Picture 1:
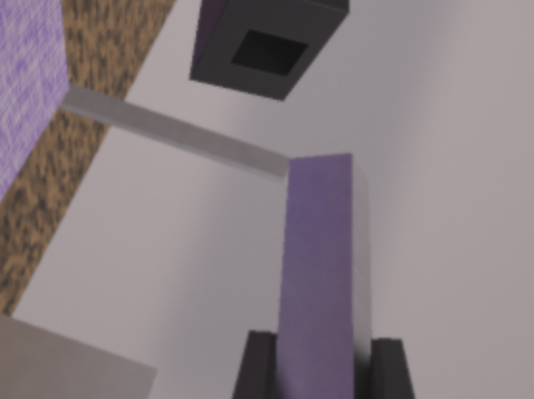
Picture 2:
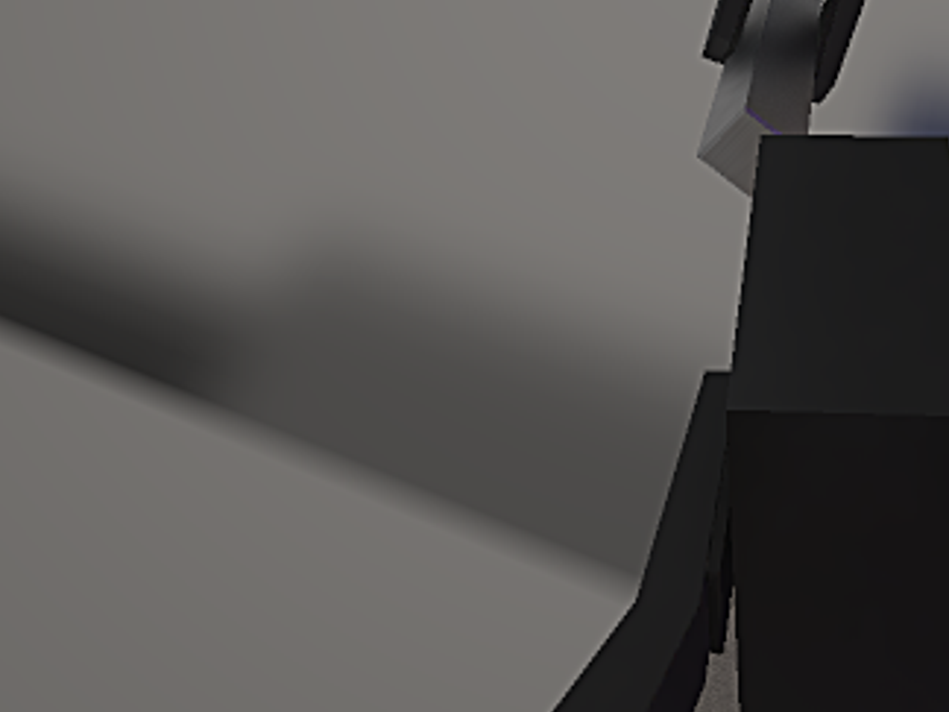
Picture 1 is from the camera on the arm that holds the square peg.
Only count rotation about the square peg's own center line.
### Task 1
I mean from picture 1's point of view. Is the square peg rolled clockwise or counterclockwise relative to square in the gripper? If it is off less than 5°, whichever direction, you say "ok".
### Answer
Counterclockwise

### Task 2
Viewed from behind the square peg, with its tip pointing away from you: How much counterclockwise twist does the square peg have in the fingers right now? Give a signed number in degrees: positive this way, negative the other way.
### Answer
17

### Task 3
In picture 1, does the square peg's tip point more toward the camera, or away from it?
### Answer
Away

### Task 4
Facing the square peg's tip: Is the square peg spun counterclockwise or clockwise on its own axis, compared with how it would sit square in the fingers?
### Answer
Clockwise

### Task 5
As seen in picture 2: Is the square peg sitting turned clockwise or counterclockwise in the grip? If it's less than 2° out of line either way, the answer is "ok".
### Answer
Clockwise
